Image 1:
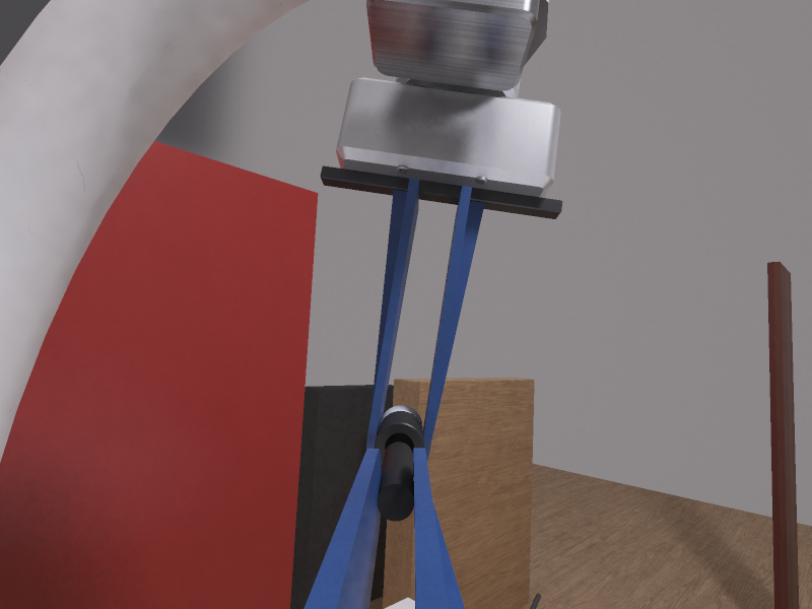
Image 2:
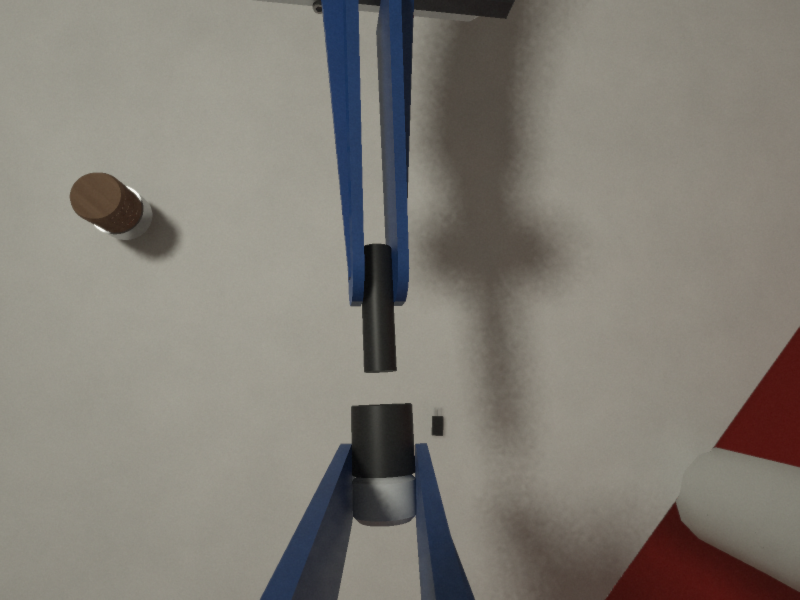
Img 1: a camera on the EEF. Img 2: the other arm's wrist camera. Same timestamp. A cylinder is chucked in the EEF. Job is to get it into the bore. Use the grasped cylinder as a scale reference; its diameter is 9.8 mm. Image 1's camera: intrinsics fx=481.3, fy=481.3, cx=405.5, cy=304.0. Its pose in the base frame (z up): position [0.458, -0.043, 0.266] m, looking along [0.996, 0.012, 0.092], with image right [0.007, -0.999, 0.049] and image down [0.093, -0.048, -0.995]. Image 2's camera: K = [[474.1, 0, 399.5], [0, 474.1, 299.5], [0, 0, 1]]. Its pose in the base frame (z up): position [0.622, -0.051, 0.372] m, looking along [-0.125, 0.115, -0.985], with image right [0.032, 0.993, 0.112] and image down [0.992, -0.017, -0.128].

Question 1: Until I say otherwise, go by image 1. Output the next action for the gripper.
It's lined up and straight, so push it straight in.

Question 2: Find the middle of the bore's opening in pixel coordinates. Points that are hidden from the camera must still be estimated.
[399, 447]

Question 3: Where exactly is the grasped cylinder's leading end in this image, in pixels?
[398, 456]

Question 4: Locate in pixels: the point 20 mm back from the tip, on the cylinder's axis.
[397, 477]

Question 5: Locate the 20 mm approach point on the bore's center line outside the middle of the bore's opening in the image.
[397, 466]

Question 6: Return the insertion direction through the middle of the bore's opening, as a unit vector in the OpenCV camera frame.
[0.01, 0.00, 1.00]

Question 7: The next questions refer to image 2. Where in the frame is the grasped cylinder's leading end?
[380, 371]

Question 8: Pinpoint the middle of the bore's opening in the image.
[381, 404]

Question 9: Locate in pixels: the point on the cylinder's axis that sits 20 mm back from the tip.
[377, 305]

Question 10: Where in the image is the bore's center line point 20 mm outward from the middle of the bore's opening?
[379, 336]

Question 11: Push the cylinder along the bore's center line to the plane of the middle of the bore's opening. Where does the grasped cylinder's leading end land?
[381, 404]

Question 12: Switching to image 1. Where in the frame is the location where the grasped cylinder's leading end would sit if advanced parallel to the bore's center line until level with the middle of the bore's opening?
[399, 447]
